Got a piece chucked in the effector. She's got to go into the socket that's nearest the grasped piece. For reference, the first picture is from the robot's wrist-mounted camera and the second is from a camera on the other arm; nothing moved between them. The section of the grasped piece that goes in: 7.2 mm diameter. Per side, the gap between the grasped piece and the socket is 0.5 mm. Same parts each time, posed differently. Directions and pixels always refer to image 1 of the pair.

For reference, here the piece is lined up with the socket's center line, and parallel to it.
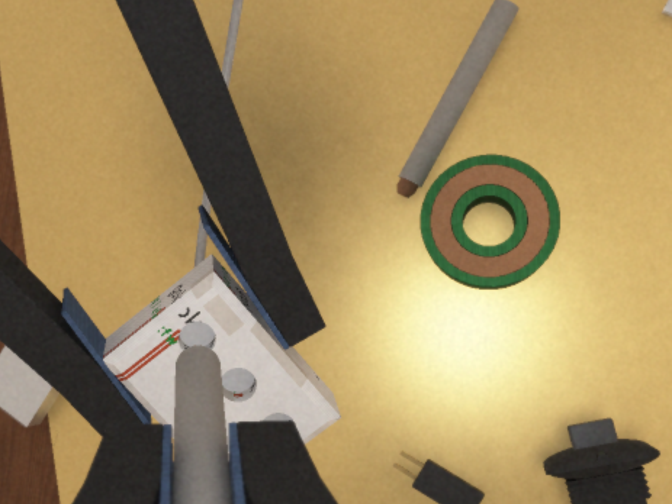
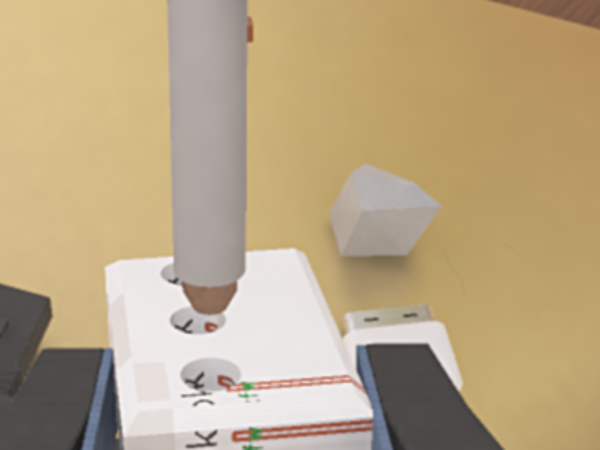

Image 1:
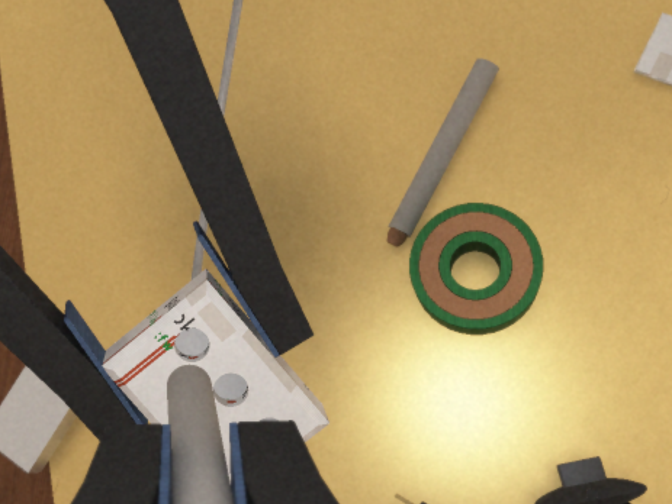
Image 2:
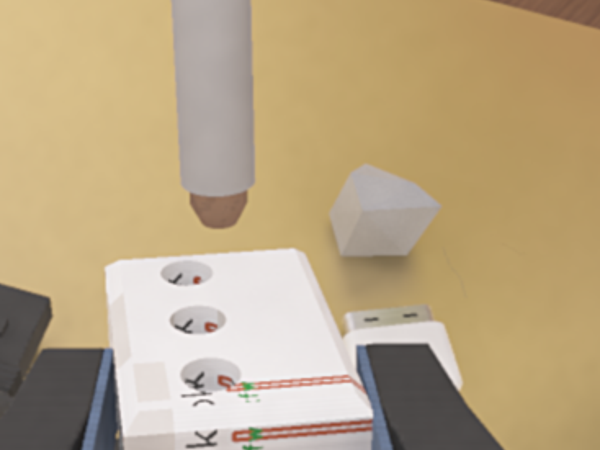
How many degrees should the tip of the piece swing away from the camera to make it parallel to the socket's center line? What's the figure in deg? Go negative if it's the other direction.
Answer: 0

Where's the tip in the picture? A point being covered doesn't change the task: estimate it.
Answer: (188, 378)

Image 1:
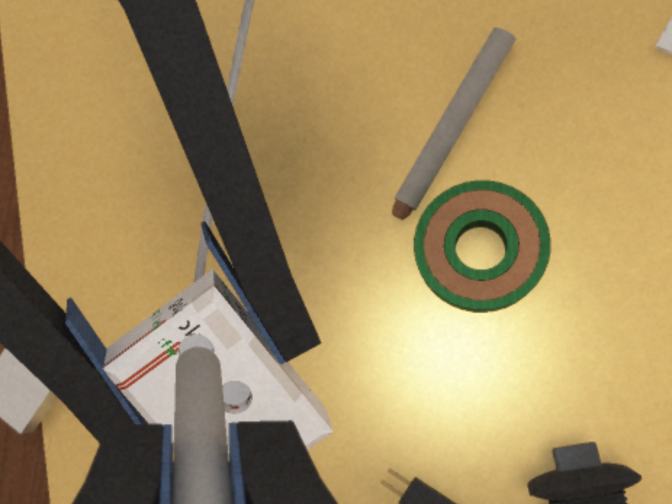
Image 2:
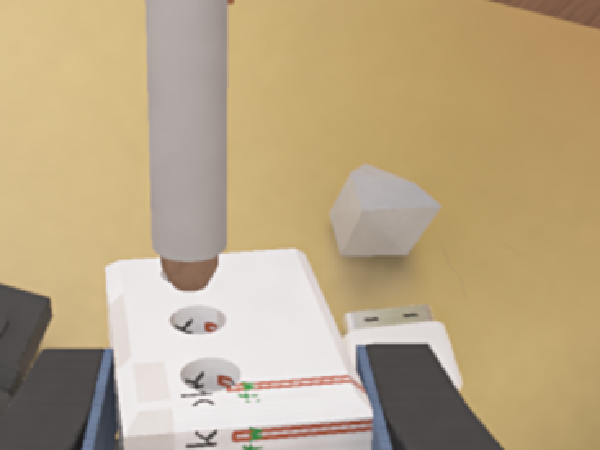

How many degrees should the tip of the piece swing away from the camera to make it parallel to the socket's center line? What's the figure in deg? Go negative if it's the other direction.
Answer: 0

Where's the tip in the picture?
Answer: (197, 358)
